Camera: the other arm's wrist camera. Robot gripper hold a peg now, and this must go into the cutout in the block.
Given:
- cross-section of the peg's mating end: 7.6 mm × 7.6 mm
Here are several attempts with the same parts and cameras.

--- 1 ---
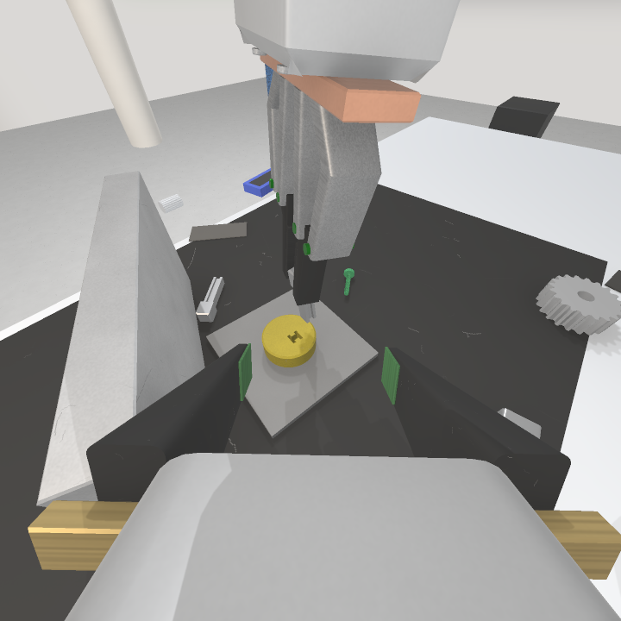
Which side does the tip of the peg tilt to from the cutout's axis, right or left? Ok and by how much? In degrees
right, 5 deg

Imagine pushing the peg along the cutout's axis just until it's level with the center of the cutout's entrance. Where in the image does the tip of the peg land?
[308, 326]

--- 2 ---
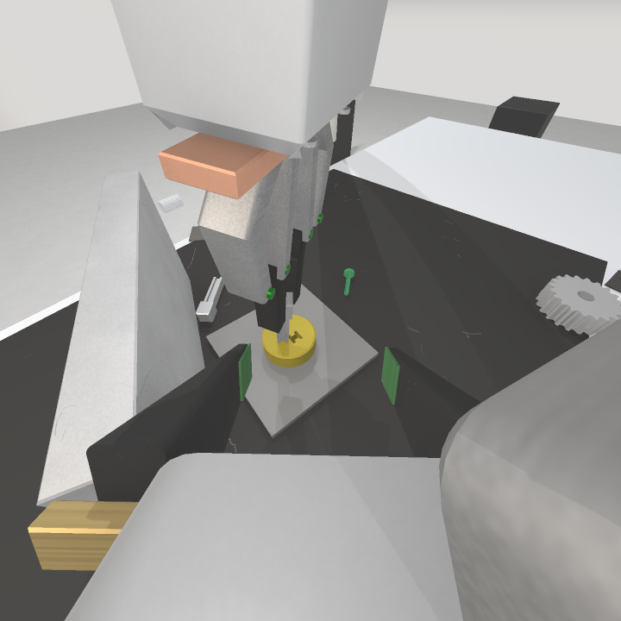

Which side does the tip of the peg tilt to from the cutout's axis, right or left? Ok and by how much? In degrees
left, 5 deg

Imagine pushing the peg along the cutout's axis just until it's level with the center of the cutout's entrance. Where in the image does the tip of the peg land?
[282, 339]
